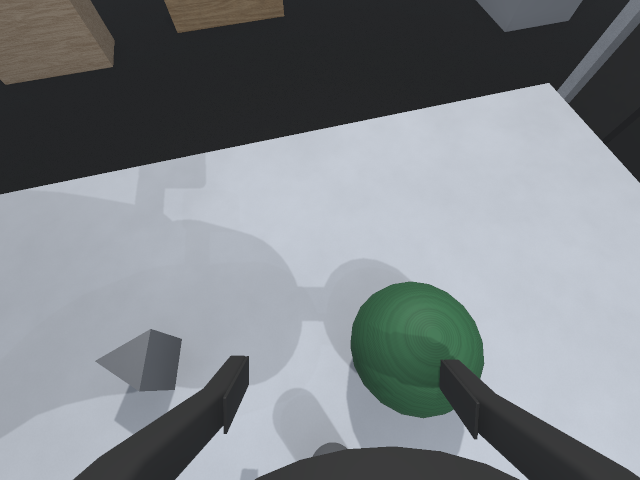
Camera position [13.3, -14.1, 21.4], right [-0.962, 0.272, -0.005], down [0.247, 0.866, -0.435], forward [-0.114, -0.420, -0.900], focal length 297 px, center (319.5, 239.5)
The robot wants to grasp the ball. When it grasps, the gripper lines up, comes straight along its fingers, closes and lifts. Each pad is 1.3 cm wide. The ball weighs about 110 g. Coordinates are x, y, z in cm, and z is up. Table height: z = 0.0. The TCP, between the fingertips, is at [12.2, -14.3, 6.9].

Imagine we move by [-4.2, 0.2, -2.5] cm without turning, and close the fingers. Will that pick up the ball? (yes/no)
yes
